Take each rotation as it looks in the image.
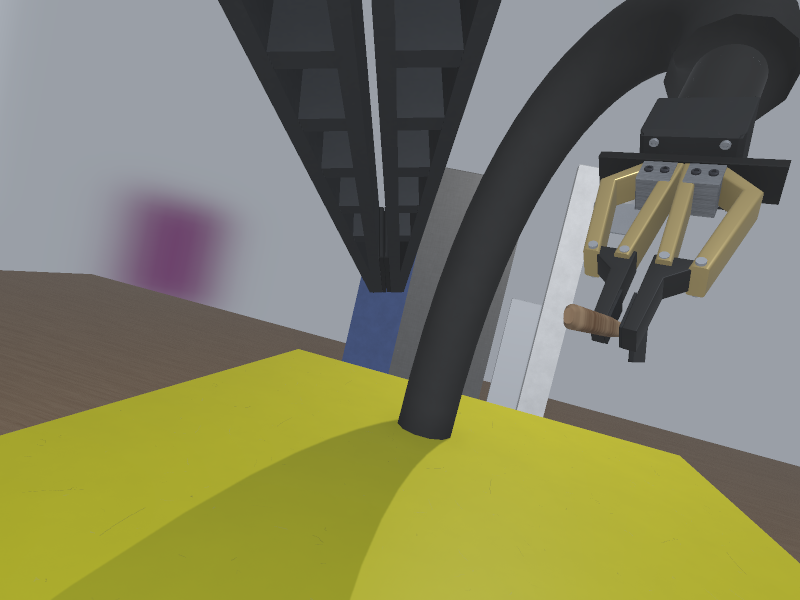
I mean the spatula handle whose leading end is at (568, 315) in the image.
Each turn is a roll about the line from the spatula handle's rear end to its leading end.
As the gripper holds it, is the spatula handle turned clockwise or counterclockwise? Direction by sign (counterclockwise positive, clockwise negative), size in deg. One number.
9
